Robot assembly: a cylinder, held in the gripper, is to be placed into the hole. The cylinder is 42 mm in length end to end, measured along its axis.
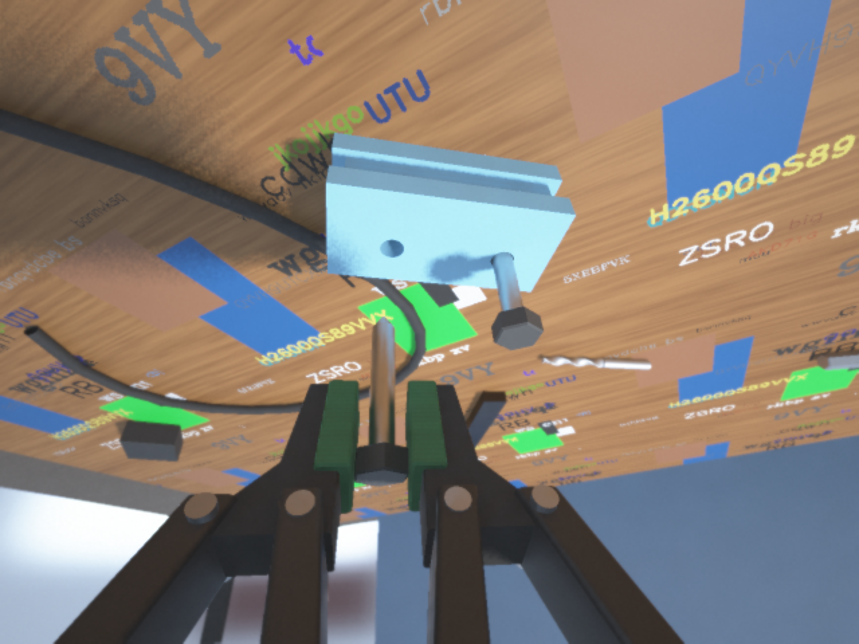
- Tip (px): [383, 318]
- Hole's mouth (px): [392, 248]
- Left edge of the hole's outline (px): [379, 248]
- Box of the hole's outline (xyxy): [379, 239, 404, 257]
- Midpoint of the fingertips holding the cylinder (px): [382, 403]
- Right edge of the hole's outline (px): [404, 249]
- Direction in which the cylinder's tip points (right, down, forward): [-0.05, -0.80, 0.60]
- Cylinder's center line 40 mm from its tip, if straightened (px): [380, 468]
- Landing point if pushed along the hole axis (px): [384, 271]

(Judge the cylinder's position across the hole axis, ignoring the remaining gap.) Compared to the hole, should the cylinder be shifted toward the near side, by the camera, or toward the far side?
Toward the near side, 9 mm.

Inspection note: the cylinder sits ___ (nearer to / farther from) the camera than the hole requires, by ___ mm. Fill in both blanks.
Farther from, 9 mm
